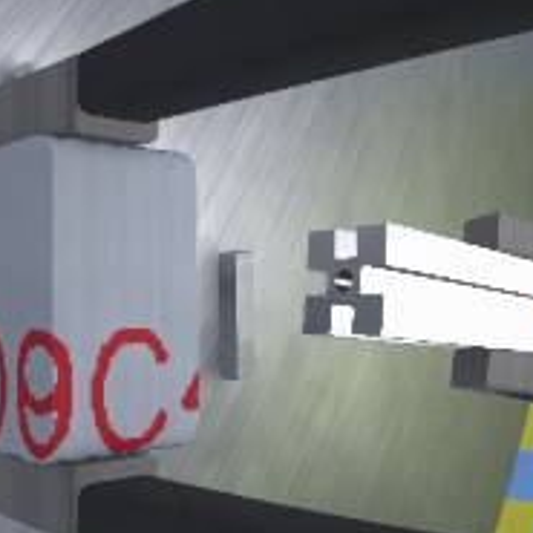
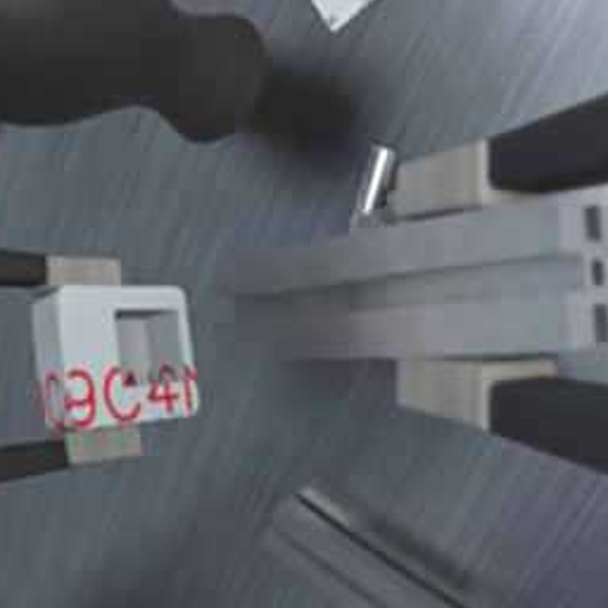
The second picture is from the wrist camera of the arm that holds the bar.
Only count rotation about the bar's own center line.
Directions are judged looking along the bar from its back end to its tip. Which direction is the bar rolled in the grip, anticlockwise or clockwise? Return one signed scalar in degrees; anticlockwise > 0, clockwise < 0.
0
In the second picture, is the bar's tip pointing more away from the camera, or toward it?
away
